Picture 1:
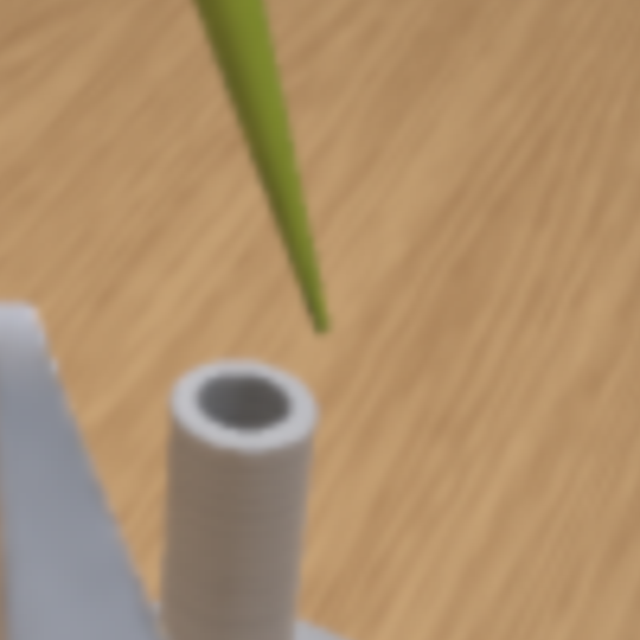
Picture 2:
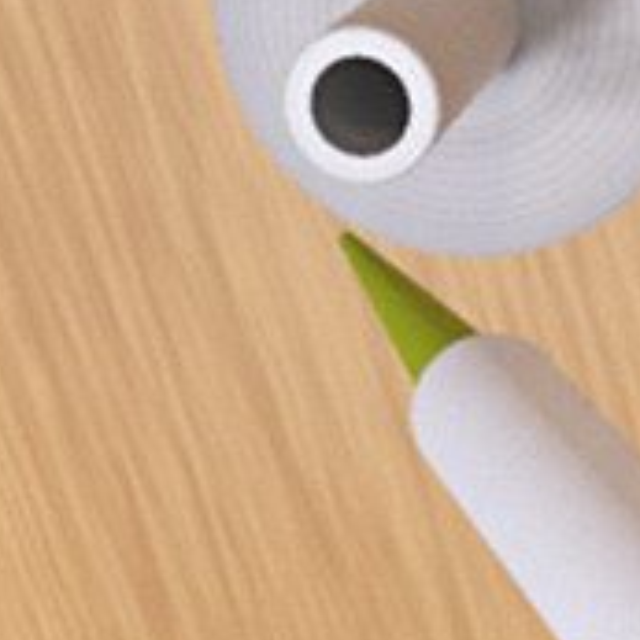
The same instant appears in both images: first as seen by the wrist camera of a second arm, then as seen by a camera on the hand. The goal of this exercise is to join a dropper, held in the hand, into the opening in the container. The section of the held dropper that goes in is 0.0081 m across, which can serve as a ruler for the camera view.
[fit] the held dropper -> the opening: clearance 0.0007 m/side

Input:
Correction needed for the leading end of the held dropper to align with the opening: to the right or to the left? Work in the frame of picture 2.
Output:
Right

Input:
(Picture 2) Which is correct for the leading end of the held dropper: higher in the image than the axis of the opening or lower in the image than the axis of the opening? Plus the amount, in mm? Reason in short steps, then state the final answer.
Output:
Tip at x=347, y=239, opening at x=360, y=106
Gap along the axis ≈ 3.3 mm
Pushed straight in, it lands at x=354, y=231
Its miss has a component of 124.7 px toward the bottom of the picture
Scale that way ≈ 10.67 px/mm
Offset = 124.7 / 10.67 = 11.7 mm
Final answer: Lower, 11.7 mm

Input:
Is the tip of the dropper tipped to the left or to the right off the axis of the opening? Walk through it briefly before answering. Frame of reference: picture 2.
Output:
Tip at x=347, y=239
50 mm back along its center line: x=499, y=420
If it were straight, that would be at x=199, y=410
The difference has a component of 284.8 px to the right
At about 13.35 px/mm, that's 284.8 / 13.35 = 21.3 mm
Its back end leans asin(21.3 / 50) = 25° that way, so its tip points to the left
Final answer: Left

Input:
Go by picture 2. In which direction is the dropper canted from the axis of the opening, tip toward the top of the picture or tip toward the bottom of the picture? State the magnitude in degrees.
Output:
Up, 2°
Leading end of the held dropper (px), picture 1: x=323, y=331
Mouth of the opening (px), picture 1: x=243, y=401
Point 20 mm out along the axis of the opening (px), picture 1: x=256, y=237
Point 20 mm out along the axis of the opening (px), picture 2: x=309, y=154
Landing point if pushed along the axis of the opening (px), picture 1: x=320, y=356

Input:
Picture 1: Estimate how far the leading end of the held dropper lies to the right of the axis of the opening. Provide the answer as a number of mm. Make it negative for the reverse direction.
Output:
7.3

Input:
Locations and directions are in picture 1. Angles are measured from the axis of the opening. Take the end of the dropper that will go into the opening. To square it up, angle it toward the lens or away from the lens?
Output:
Away from the lens
